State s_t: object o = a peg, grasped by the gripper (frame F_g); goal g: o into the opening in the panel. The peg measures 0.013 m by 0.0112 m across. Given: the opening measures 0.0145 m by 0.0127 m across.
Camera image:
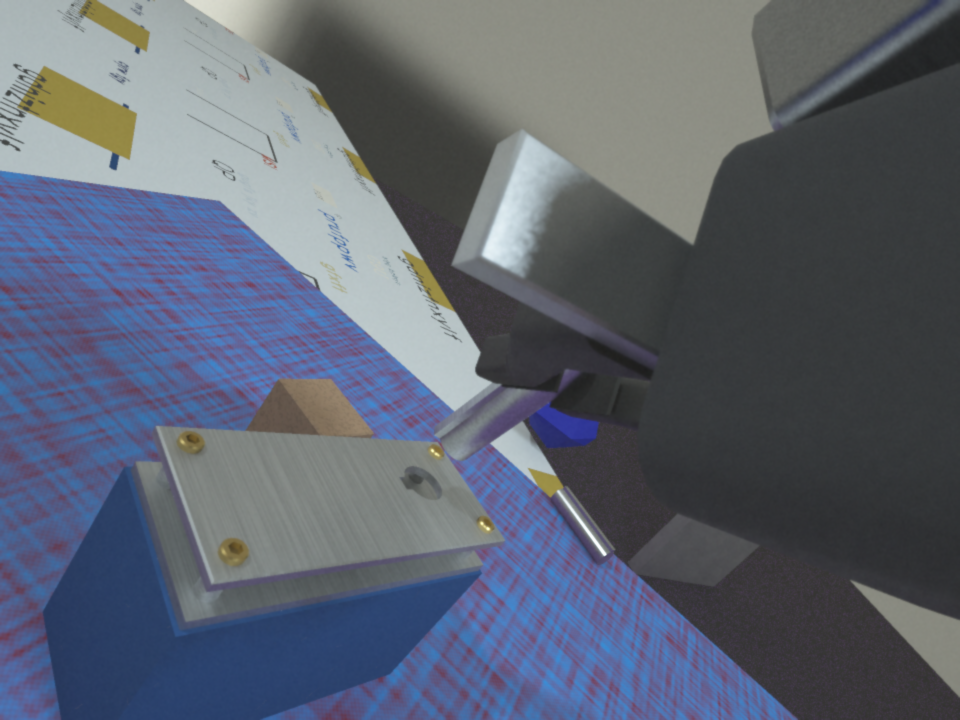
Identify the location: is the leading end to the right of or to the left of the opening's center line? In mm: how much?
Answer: 0 mm
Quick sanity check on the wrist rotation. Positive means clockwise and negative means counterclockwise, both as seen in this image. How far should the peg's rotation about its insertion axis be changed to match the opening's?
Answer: -27.1°
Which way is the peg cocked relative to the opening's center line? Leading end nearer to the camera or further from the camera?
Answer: Further
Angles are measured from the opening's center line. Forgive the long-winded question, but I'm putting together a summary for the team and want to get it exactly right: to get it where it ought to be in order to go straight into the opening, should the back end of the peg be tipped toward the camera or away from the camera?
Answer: Away
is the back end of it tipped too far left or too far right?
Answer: right
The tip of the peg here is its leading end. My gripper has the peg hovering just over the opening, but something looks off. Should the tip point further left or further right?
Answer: Further right.
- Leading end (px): [455, 442]
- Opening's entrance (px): [423, 482]
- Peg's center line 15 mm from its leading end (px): [492, 415]
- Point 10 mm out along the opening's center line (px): [443, 458]
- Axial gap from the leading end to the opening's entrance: 16 mm
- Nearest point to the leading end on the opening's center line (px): [456, 442]
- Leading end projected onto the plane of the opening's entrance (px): [422, 482]
